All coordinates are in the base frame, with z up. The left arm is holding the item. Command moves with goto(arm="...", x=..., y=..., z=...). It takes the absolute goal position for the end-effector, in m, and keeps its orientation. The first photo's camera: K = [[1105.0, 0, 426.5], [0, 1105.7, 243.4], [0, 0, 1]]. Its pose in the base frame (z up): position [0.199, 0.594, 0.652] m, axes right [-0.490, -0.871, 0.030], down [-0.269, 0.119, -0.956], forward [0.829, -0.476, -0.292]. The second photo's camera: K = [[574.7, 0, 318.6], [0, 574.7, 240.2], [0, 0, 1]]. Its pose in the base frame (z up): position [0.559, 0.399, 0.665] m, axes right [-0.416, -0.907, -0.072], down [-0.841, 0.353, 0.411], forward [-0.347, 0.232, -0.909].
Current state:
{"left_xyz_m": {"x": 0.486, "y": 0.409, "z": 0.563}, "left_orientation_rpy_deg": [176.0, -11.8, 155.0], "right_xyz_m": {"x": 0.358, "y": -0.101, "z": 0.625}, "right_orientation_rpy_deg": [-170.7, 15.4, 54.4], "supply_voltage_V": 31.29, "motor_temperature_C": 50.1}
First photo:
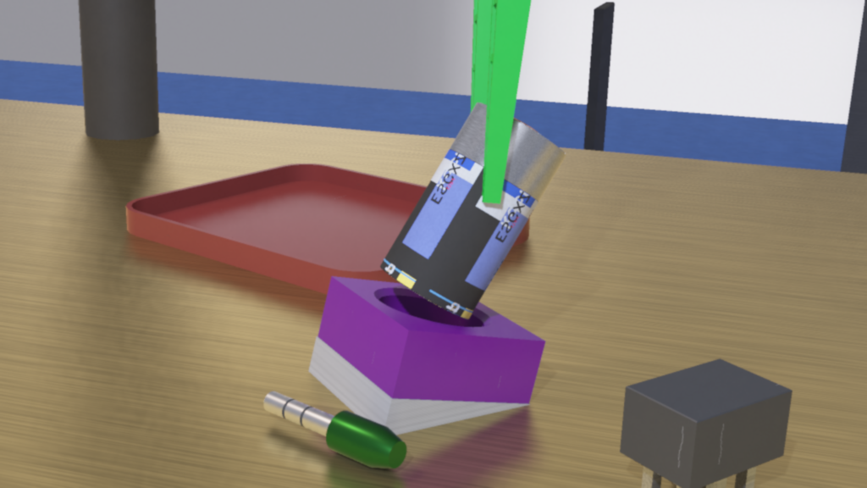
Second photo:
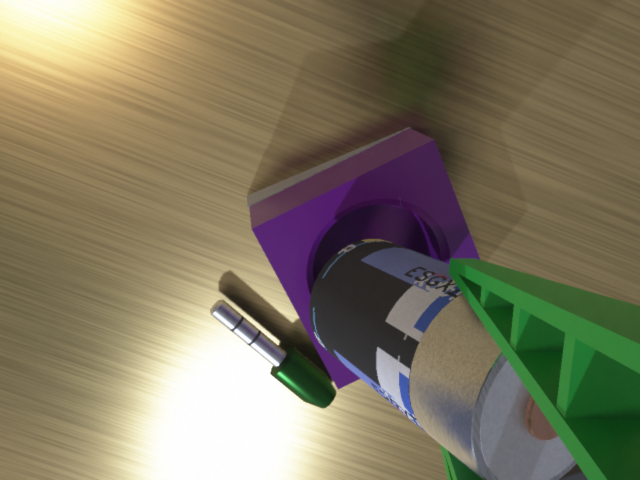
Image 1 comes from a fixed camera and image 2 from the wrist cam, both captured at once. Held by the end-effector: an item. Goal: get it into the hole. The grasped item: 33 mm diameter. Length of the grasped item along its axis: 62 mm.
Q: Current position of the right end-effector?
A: {"x": 0.358, "y": -0.101, "z": 0.625}
